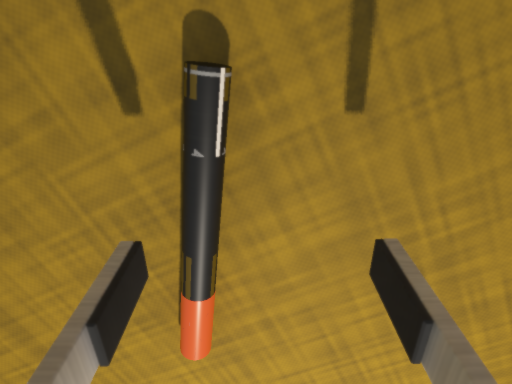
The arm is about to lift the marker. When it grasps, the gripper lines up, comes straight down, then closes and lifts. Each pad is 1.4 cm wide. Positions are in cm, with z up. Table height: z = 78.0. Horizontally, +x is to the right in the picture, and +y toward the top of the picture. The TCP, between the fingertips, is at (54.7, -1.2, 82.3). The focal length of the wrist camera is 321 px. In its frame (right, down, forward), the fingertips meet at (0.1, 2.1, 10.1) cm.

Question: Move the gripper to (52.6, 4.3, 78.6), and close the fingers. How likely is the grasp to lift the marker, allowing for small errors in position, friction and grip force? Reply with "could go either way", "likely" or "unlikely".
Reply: likely
